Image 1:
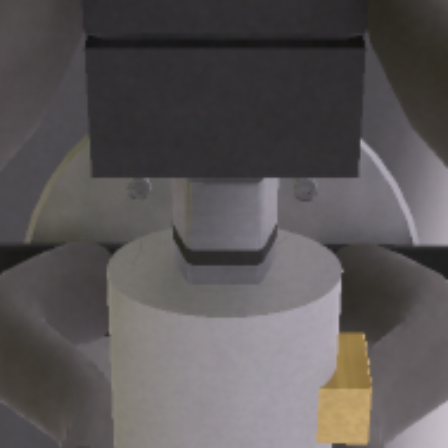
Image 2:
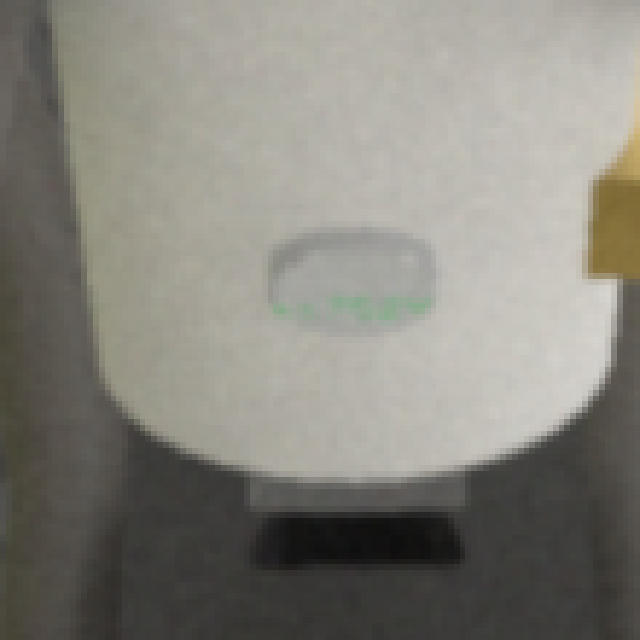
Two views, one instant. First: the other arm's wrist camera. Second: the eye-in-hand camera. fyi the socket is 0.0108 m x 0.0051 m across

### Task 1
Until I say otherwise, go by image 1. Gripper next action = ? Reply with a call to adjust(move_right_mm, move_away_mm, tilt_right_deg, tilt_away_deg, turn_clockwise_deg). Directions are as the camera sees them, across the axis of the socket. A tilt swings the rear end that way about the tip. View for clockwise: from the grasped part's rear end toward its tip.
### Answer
adjust(0.0, -0.2, 0, 0, 0)

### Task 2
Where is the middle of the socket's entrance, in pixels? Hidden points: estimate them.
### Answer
(225, 118)

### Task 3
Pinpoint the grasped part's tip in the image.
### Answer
(225, 168)

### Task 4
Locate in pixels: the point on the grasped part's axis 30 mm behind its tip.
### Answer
(223, 399)

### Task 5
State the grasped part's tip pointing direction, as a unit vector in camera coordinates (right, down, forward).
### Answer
[0.01, -0.90, -0.43]

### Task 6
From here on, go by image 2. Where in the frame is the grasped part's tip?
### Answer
(356, 469)

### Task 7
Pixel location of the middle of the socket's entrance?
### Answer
(356, 521)

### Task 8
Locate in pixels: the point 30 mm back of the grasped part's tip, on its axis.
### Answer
(351, 131)

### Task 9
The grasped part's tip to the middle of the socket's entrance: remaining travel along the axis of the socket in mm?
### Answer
6 mm

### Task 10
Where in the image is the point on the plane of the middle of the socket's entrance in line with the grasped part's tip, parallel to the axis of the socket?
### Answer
(357, 524)

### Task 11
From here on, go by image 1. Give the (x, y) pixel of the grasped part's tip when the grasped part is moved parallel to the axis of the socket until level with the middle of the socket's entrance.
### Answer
(225, 117)

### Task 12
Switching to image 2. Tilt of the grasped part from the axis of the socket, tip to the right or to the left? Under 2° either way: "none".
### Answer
none

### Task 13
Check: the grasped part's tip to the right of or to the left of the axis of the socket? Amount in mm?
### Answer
0 mm
